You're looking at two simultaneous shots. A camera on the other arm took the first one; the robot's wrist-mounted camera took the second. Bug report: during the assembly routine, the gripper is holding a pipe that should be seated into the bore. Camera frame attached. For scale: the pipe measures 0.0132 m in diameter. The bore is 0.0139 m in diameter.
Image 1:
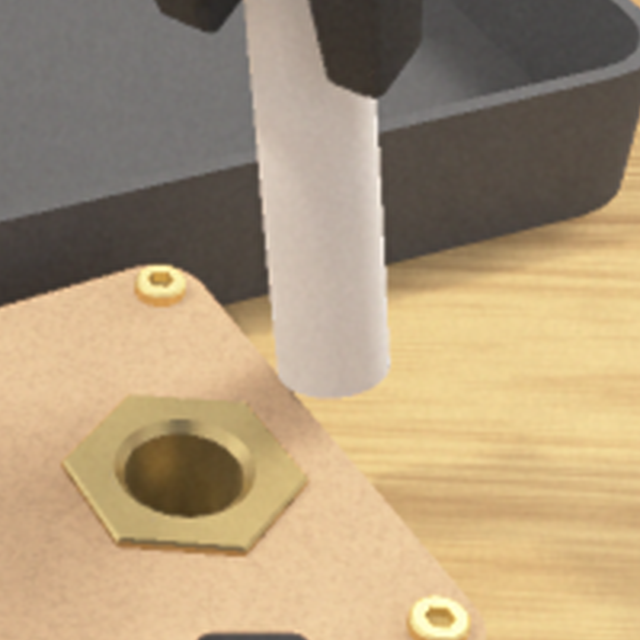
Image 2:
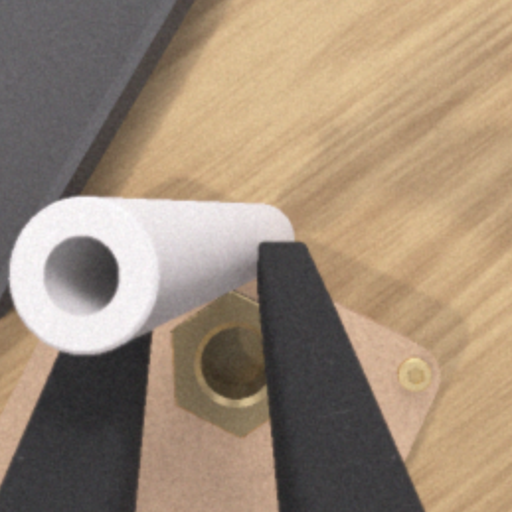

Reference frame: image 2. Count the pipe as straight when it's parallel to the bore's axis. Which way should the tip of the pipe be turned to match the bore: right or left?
Left
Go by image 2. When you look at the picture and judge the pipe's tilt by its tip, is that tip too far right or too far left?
The tip is too far right.
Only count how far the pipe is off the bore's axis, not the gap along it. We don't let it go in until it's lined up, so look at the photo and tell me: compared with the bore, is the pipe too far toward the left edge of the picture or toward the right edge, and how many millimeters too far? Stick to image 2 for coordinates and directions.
Toward the right edge, 4.5 mm
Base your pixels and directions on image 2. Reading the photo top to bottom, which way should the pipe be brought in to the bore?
Toward the bottom
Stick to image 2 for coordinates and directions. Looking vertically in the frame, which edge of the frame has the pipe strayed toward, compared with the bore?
The top edge
